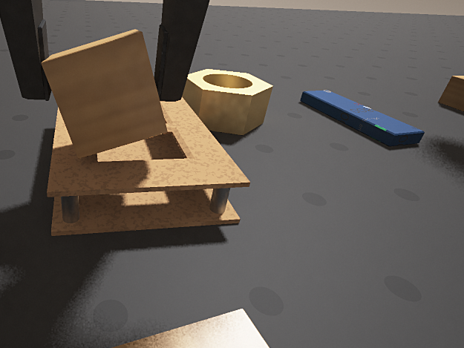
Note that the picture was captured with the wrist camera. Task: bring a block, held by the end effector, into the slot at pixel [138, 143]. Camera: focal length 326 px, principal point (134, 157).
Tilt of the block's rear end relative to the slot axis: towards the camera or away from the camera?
Away

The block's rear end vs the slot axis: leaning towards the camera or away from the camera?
Away

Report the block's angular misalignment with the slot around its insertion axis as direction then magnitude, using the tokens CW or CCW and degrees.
CW 3

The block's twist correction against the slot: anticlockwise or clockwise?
The twist correction is anticlockwise.
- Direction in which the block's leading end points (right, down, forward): [0.27, 0.87, 0.40]

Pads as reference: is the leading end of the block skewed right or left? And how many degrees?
Right, 18 deg

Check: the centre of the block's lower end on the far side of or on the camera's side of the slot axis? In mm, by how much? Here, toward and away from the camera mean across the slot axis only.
Camera's side, 8.0 mm
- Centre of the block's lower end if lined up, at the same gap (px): (139, 125)
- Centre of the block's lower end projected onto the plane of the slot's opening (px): (120, 153)
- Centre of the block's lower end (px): (121, 135)
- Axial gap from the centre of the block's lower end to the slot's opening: 6.5 mm
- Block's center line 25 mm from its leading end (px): (95, 55)

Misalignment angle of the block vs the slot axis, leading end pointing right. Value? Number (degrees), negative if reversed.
19
